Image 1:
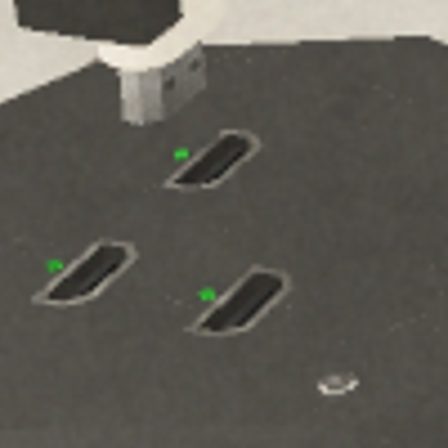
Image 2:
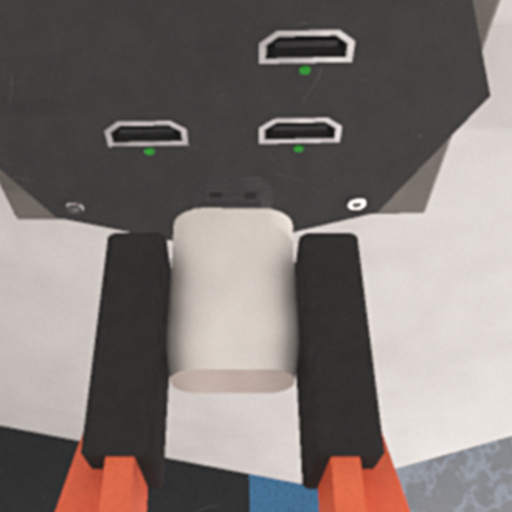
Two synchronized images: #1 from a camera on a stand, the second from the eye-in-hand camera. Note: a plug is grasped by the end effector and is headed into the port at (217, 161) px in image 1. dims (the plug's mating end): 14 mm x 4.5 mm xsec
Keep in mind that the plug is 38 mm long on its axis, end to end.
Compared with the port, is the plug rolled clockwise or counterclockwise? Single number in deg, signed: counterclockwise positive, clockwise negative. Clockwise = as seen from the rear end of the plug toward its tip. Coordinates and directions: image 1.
-2
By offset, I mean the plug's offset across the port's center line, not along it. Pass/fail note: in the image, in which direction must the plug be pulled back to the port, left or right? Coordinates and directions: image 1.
Right
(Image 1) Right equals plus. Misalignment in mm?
-5 mm
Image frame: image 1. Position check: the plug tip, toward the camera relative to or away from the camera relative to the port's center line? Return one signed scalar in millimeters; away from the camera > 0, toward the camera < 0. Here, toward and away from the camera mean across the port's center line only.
-19
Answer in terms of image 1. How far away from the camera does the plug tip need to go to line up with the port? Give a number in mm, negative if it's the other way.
19
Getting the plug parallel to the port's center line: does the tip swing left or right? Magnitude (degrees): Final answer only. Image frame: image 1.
right, 2°
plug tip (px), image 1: (169, 101)
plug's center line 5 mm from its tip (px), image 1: (166, 66)
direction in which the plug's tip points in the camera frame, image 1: [0.12, 0.91, 0.39]
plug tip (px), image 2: (233, 184)
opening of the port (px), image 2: (146, 133)
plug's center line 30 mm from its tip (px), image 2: (232, 331)
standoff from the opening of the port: 18 mm
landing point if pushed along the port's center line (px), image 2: (233, 111)
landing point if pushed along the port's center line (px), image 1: (187, 232)
